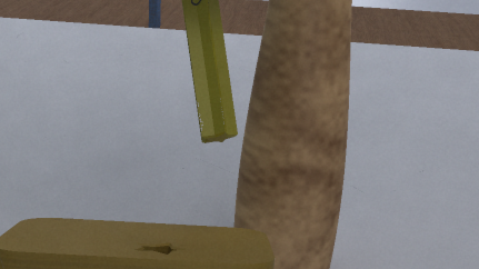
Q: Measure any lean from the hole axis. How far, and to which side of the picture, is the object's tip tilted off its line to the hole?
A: 11° to the right

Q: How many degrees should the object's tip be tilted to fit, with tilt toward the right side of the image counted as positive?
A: -11°

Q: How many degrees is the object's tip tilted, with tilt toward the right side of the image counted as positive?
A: 11°

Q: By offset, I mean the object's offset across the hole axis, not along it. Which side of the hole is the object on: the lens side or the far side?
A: the far side

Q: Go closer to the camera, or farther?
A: Closer.

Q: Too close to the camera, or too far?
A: Too far.

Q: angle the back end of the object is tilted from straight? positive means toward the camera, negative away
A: -19°

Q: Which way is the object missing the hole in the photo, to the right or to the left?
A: It's missing it to the right.

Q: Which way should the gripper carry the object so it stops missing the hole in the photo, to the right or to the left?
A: It should carry it to the left.

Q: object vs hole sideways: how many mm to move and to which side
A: 12.2 mm, left
